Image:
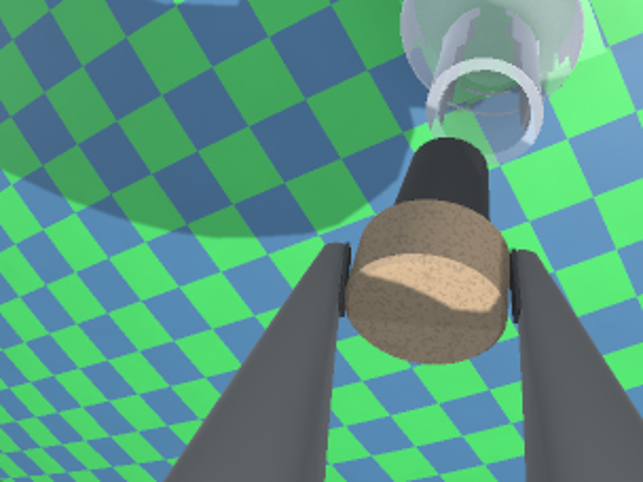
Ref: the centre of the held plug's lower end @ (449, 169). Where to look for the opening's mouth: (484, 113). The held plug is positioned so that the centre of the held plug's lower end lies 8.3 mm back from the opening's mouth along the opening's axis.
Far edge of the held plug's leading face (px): (445, 199)
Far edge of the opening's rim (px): (478, 154)
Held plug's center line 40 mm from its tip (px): (427, 295)
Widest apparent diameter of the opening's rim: 93 px
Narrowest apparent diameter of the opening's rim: 84 px
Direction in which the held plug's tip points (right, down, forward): [0.09, -0.54, 0.83]
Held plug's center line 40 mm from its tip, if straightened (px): (430, 275)
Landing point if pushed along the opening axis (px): (452, 152)

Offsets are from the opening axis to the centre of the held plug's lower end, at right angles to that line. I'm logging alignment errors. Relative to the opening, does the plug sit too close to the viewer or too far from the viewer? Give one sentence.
It sits too far from the viewer.

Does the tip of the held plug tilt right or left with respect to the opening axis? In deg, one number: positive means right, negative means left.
0

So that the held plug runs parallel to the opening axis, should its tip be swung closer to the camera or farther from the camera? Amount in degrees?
Farther, 8 degrees

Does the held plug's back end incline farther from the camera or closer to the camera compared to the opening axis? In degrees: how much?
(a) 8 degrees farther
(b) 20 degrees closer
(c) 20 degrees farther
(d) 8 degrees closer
a
